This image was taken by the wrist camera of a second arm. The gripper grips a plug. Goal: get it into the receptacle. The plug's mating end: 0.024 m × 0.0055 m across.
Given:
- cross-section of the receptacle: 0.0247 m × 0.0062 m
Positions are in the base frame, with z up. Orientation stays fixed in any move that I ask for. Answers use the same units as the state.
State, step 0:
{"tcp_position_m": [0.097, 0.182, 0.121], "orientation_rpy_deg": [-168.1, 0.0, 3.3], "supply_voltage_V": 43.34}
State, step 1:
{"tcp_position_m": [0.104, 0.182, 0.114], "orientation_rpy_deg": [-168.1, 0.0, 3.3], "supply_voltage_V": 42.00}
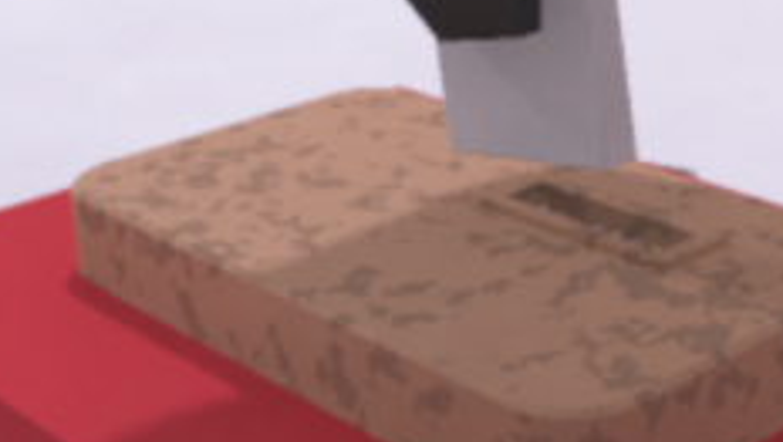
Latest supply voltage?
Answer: 42.00 V

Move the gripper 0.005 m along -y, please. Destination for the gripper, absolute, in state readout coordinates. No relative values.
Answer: [0.104, 0.177, 0.114]

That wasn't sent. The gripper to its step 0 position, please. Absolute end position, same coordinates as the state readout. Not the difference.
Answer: [0.097, 0.182, 0.121]
